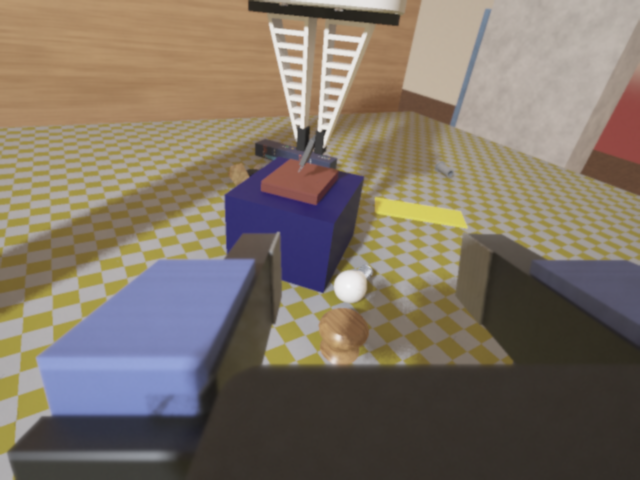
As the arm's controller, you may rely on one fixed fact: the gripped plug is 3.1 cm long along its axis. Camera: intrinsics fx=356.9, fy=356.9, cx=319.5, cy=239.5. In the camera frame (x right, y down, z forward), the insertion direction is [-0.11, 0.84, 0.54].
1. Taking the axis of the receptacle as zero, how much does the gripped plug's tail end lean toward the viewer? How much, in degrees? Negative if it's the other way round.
+15

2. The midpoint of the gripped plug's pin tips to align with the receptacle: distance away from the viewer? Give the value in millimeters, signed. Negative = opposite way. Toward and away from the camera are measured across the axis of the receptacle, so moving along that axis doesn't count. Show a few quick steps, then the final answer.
Lower end at (300, 169), receptacle at (318, 181)
Gap along the axis ≈ 7.7 mm
Pushed straight in, it lands at (299, 178)
Its miss has a component of 0.3 px away from the viewer
Scale that way ≈ 0.49 px/mm
Offset = 0.3 / 0.49 = 0.6 mm
=> -0.6

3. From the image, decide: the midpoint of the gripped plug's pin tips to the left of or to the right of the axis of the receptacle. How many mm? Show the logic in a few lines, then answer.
Lower end at (300, 169), receptacle at (318, 181)
Gap along the axis ≈ 7.7 mm
Pushed straight in, it lands at (299, 178)
Its miss has a component of 18.8 px to the left
Scale that way ≈ 1.23 px/mm
Offset = 18.8 / 1.23 = 15.3 mm
=> 15.3 mm left
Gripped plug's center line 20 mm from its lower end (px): (309, 150)
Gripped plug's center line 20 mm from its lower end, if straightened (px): (302, 145)
